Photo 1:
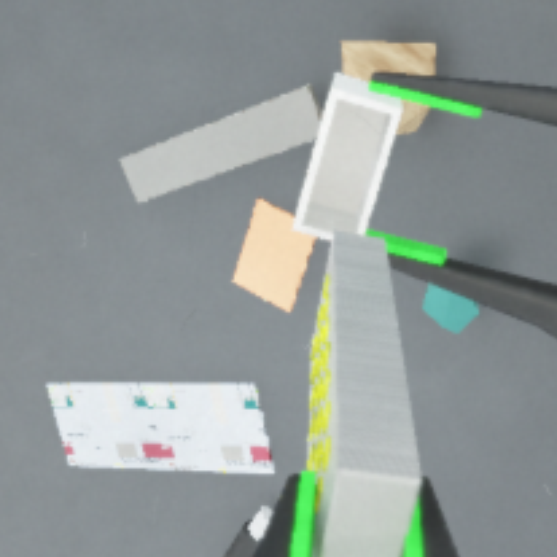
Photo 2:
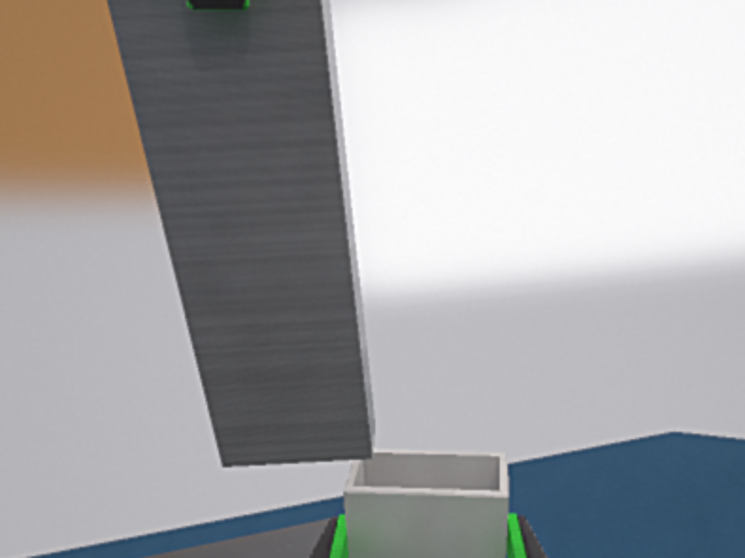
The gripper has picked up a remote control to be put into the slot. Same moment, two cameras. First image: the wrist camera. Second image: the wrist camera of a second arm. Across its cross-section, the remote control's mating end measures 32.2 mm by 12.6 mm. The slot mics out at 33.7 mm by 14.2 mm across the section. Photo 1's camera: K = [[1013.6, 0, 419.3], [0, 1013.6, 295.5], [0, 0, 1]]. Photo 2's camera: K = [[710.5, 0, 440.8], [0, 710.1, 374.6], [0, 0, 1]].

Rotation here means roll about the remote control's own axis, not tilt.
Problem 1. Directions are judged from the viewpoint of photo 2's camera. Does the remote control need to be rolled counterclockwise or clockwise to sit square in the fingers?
counterclockwise

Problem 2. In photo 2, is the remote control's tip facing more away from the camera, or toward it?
away
